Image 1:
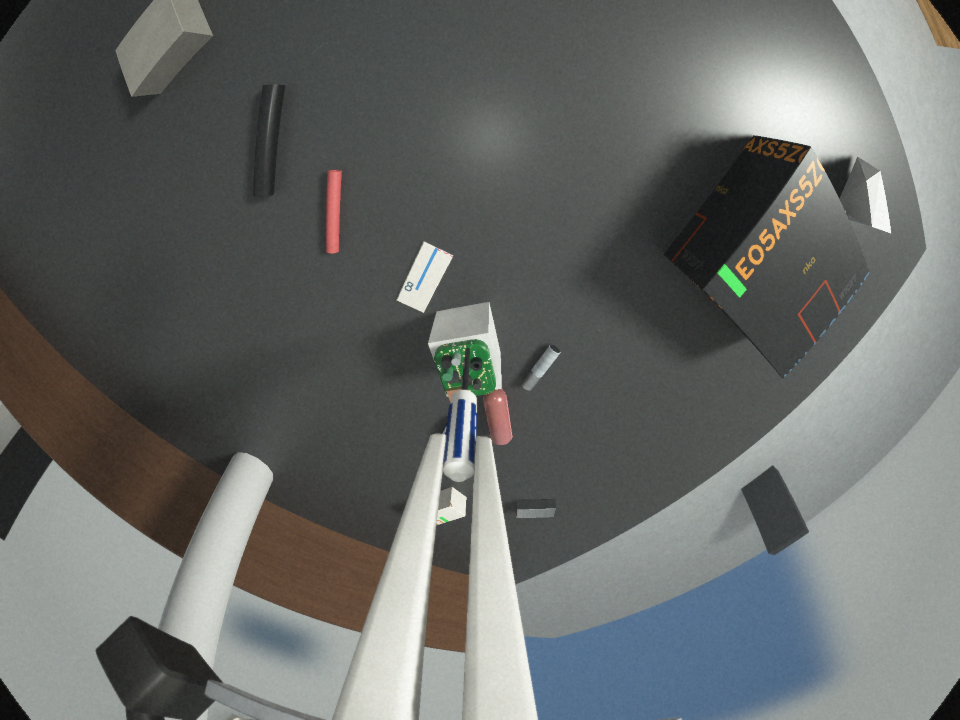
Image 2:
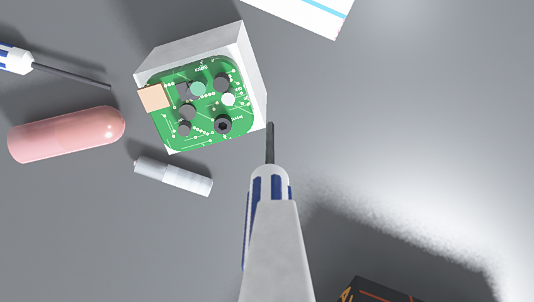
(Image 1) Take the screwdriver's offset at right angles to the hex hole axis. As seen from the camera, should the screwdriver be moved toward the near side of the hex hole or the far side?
far
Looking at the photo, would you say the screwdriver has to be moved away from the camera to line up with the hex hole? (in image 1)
Yes
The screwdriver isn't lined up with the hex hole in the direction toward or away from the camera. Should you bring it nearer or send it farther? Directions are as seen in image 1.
Farther
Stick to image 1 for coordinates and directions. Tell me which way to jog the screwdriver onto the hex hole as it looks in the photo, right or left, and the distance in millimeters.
Right, 5.9 millimeters
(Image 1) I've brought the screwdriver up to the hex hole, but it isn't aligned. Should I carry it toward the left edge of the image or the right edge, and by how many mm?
The right edge, 5.9 mm
